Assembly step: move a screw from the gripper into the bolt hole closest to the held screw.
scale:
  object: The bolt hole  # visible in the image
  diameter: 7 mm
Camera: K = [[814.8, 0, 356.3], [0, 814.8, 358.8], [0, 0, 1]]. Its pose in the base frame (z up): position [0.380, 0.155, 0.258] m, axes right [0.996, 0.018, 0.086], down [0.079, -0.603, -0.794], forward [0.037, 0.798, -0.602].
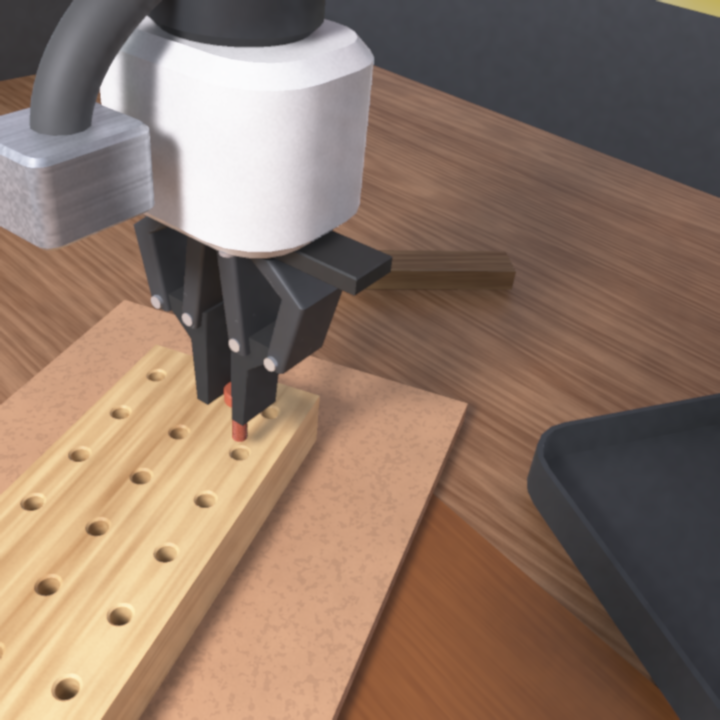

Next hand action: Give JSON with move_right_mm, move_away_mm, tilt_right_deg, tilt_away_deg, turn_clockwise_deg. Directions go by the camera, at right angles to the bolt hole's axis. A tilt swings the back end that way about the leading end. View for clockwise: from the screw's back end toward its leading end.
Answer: {"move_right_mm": 0.0, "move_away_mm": 0.0, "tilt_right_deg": 0, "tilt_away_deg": 0, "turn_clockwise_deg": 0}

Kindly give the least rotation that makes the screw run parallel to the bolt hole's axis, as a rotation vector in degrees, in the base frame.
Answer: [0, 0, 0]

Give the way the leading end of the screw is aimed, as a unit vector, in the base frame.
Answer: [0.00, 0.00, -1.00]
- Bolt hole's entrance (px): [240, 452]
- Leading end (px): [239, 437]
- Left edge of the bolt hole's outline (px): [230, 452]
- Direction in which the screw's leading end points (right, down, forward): [-0.08, 0.79, 0.60]
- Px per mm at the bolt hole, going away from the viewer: 1.8
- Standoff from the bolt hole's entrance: 8.2 mm
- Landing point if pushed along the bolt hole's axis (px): [239, 452]
